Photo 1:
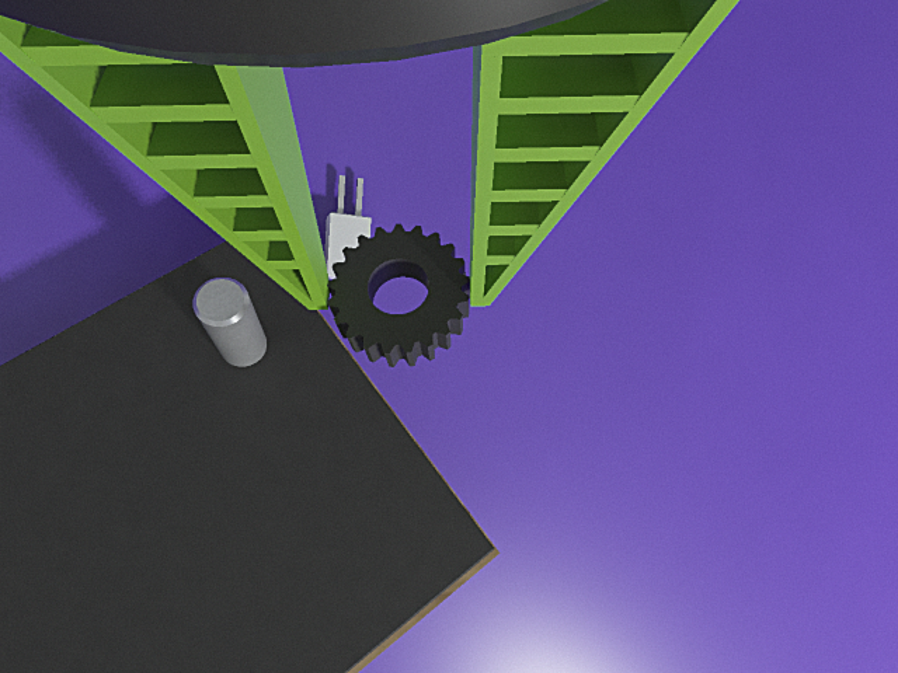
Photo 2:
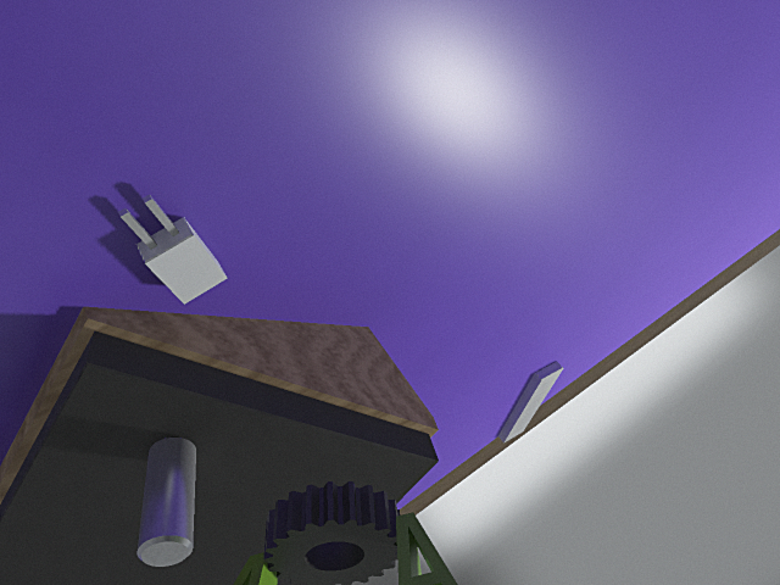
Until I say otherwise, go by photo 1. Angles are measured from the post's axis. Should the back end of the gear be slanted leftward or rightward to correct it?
It should be slanted rightward.
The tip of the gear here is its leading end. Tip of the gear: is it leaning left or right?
Right.
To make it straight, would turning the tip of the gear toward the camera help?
No
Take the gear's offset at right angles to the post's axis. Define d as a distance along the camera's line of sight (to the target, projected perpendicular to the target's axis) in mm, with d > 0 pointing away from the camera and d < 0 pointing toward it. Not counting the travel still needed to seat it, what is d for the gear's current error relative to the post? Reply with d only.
-9.7
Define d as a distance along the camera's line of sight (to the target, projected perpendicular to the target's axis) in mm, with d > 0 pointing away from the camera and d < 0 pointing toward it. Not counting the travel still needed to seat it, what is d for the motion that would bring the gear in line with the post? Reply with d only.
9.7
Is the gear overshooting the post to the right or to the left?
right
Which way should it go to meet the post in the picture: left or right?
Left
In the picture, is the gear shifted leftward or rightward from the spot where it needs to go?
It's shifted rightward.
